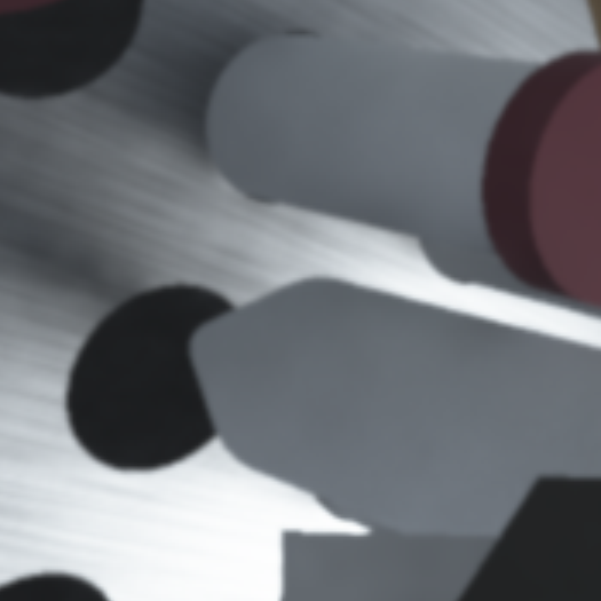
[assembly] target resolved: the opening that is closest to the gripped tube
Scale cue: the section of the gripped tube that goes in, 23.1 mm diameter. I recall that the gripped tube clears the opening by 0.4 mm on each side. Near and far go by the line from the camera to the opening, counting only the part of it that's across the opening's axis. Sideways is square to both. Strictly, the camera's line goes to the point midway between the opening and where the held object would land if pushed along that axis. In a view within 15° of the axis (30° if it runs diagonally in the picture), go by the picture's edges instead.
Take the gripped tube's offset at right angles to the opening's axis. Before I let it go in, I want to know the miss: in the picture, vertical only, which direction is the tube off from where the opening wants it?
Up
